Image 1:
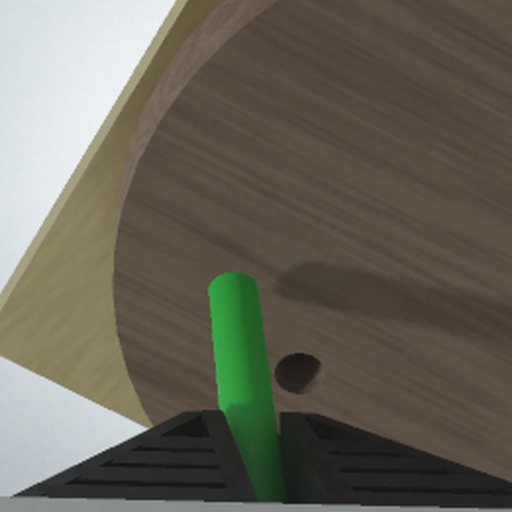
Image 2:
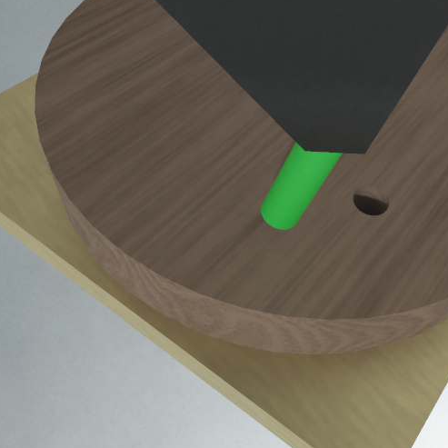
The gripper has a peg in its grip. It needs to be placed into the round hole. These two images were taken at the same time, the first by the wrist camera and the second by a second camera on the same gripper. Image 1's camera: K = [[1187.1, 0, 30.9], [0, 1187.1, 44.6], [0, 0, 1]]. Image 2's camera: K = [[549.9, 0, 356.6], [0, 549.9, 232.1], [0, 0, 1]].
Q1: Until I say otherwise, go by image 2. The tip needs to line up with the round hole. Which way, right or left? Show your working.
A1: Tip at [279, 213], round hole at [371, 200]
Gap along the axis ≈ 3.6 mm
Pushed straight in, it lands at [277, 227]
Its miss has a component of 82.4 px left
Scale that way ≈ 6.65 px/mm
Offset = 82.4 / 6.65 = 12.4 mm
Answer: Right

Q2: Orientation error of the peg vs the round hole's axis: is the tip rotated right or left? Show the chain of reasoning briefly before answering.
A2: Tip at [279, 213]
10 mm back along its center line: [306, 169]
If it were straight, that would be at [287, 166]
The difference has a component of 17.9 px right
At about 8.03 px/mm, that's 17.9 / 8.03 = 2.2 mm
Its rear end leans asin(2.2 / 10) = 13° that way, so its tip points left
Answer: Left

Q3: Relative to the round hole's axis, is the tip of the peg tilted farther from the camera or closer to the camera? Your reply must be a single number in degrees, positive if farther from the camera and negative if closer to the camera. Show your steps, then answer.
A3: If it were straight, the peg would be seen about 36° from end-on
It's seen about 40° from end-on
Its rear end leans 40 - 36 = 4° farther from the camera, so its tip points closer to the camera
Answer: -4

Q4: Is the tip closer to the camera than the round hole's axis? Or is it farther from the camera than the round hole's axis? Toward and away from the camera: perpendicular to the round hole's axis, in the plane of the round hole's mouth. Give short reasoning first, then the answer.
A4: Image 2: tip at [279, 213], round hole at [371, 200]
Image 1: tip at [233, 289], round hole at [299, 373]
Let g be the gap along the axis, d the offset away from image 2's camera, and s the offset to the right in image 2
s ≈ -12.4 mm
In image 2 it looks -6.3 mm out along the axis: 0.64 g + 0.76 d + 0.09 s = -6.3
In image 1 it looks -5.7 mm across the axis (right is positive): 0.95 d - 0.3 s = -5.7
Solving: g = 3.7 mm, d = -9.9 mm
Answer: Closer
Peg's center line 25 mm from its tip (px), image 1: [255, 485]
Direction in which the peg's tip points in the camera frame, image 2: [-0.43, 0.53, 0.73]
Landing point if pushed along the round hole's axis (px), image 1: [231, 272]

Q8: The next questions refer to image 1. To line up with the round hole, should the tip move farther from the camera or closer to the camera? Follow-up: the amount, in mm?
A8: Farther, 14.6 mm

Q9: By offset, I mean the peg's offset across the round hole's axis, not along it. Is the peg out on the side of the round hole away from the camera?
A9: No
